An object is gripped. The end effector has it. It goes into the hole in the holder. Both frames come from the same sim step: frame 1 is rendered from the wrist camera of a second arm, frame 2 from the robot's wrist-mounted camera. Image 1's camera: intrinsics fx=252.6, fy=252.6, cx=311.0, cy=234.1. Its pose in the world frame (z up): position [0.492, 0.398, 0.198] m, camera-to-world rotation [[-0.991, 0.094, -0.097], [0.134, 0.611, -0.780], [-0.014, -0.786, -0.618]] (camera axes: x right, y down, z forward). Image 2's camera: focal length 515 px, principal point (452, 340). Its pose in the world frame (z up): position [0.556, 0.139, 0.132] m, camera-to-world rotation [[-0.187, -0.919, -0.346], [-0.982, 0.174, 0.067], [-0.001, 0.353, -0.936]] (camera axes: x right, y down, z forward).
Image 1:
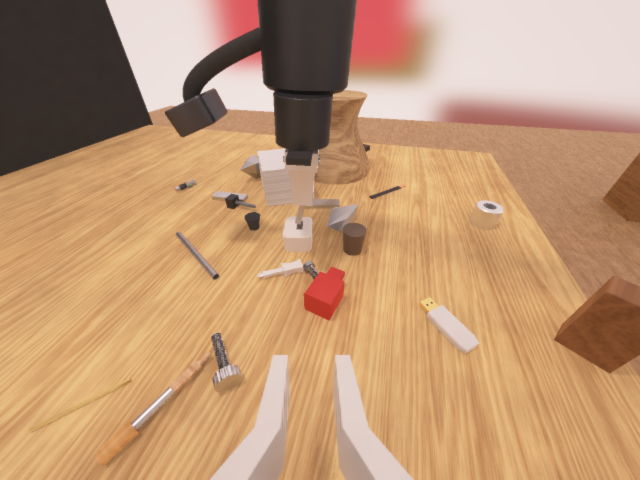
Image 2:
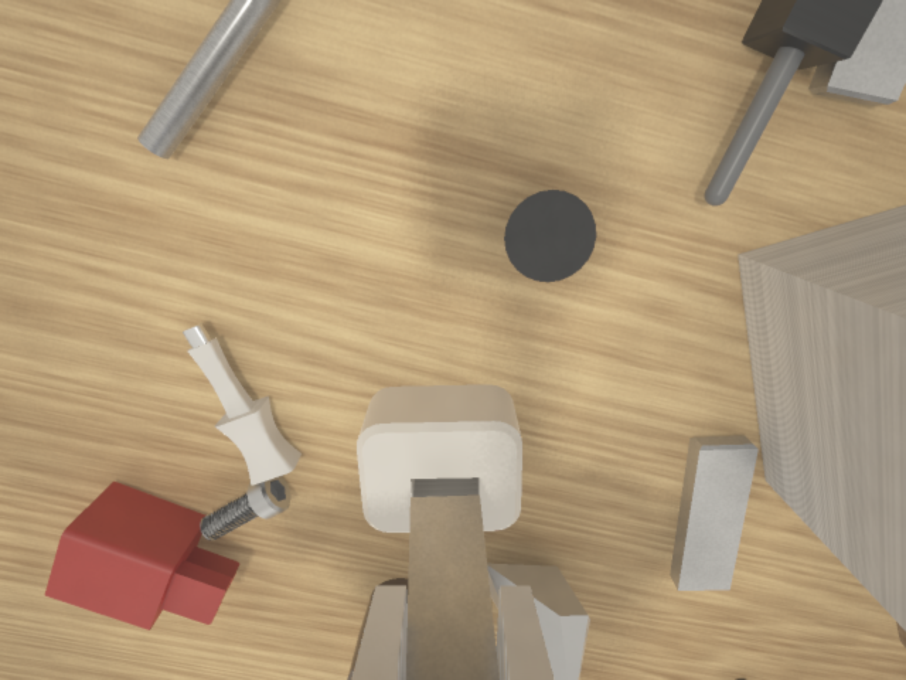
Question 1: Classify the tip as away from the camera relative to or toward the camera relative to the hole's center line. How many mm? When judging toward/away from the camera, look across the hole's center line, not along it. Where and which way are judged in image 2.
Toward, 1.7 mm
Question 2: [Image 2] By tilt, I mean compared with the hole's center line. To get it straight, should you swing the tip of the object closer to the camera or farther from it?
farther
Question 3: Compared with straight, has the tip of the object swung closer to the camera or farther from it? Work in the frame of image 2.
closer
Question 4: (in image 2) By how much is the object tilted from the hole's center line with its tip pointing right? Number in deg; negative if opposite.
-3
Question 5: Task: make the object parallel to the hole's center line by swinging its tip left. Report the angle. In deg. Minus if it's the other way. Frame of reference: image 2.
-3
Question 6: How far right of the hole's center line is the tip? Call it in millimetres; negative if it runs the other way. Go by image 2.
0.0
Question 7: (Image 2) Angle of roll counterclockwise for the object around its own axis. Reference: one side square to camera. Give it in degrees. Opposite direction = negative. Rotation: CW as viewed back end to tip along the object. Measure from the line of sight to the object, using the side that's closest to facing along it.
-1
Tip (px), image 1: (298, 220)
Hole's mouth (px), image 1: (299, 225)
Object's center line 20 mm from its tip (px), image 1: (302, 206)
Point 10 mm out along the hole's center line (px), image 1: (299, 218)
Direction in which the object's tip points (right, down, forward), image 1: [-0.26, 0.78, 0.57]
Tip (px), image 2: (445, 501)
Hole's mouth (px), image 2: (445, 490)
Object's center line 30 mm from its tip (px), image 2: (450, 631)
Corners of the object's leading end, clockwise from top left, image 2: (414, 496), (475, 494), (474, 506), (415, 508)
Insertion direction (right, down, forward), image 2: [0.00, -0.35, 0.94]
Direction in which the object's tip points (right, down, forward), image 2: [-0.05, -0.59, 0.80]
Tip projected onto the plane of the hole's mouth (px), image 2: (445, 484)
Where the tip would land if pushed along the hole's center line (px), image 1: (298, 225)
